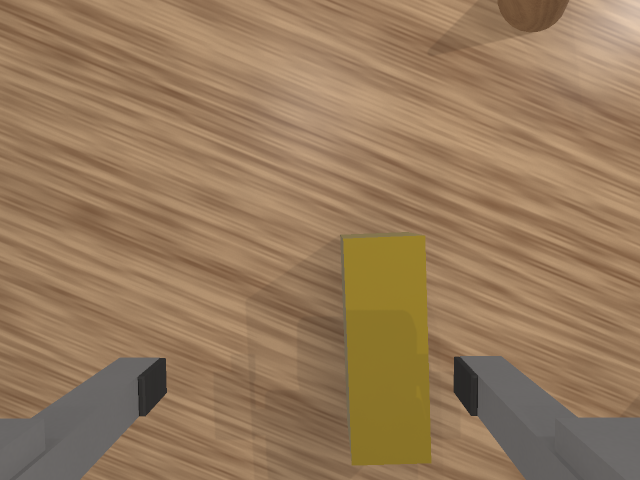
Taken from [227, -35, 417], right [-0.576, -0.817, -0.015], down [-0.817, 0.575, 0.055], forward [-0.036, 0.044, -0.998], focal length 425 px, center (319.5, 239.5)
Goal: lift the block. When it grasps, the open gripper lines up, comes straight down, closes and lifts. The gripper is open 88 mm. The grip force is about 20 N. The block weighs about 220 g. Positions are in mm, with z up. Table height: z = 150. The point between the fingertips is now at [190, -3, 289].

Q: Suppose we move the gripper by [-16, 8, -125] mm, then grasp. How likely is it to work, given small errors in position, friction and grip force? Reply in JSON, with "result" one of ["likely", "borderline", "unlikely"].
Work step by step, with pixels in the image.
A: Open fingertips: [249, 326] and [395, 325]
Their height above the table: 15 mm
Way in: a finger hits the block at [407, 337].
Answer: {"result": "unlikely"}

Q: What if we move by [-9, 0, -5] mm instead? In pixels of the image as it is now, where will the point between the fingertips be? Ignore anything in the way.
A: [326, 391]

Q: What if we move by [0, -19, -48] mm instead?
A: [350, 307]

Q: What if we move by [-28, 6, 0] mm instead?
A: [346, 457]

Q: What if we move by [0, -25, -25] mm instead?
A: [368, 310]

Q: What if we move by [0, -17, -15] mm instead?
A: [352, 329]

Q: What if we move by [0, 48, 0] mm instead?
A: [183, 462]

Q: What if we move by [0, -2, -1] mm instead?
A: [315, 369]
